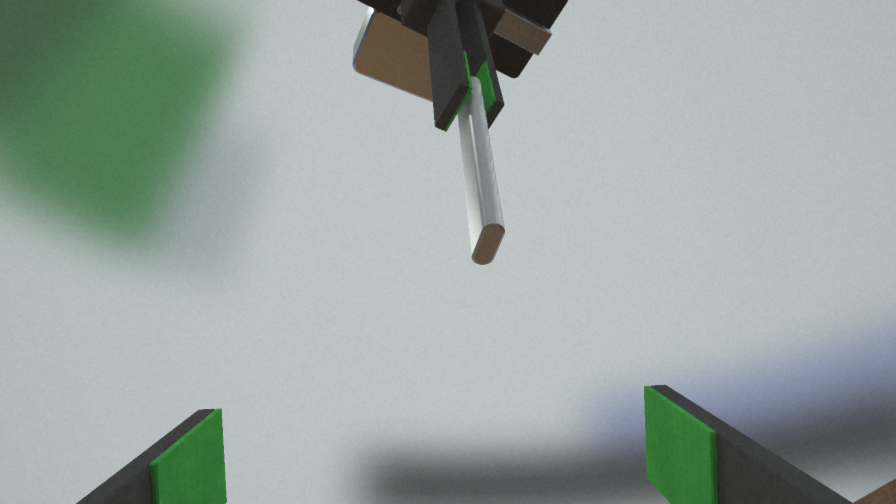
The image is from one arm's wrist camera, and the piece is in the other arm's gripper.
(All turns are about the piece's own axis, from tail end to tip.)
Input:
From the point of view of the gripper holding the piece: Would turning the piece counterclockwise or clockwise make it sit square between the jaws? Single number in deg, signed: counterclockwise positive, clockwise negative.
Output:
14

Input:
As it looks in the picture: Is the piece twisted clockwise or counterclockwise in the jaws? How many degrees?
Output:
Counterclockwise, 14°

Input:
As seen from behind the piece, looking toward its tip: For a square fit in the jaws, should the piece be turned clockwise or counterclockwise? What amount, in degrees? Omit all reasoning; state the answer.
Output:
Counterclockwise, 14°
